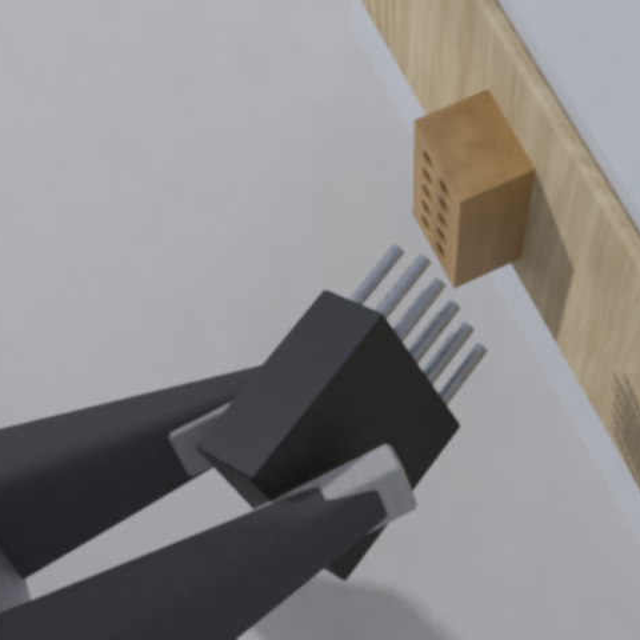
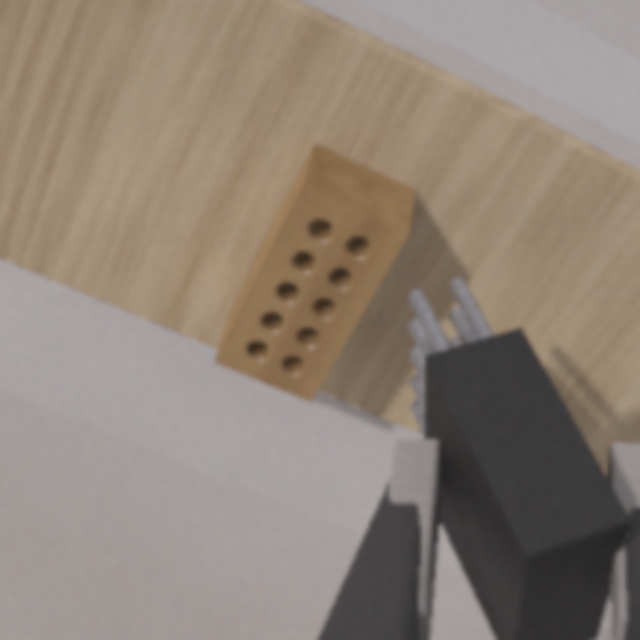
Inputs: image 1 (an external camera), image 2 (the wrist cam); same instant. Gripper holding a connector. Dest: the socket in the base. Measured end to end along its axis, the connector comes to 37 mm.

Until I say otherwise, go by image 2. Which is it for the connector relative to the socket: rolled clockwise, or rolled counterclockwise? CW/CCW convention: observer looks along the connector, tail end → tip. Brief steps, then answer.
Across its tip, its midline runs from (408, 355) to (462, 339)
Matched to the socket, that would run from (412, 345) to (458, 349)
So it's rolled about 29° counterclockwise
Final answer: Counterclockwise
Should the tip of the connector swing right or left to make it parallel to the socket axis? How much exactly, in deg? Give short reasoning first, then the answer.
Tip at (435, 347)
30 mm back along its center line: (537, 546)
If it were straight, that would be at (423, 521)
The difference has a component of 123.4 px right
At about 9.48 px/mm, that's 123.4 / 9.48 = 13.0 mm
Its tail end leans asin(13.0 / 30) = 26° that way, so its tip points left
Final answer: 26° right
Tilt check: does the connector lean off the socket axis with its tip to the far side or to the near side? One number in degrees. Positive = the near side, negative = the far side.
10
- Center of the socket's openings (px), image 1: (434, 208)
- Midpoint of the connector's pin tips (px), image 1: (441, 299)
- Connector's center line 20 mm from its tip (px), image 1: (353, 411)
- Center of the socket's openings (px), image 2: (306, 301)
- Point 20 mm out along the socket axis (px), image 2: (283, 400)
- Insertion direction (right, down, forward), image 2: [-0.03, -0.67, 0.74]
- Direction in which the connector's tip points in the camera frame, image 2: [-0.42, -0.77, 0.48]
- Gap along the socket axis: 6.9 mm
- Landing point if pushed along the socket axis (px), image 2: (438, 315)
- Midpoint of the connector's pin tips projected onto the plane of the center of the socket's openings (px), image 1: (485, 279)
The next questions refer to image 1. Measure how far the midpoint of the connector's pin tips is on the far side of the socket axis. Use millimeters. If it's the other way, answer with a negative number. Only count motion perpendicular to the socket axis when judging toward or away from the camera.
-11.5
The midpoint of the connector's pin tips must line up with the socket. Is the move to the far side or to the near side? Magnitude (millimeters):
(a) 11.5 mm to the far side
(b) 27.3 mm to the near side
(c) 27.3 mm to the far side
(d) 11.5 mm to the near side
a
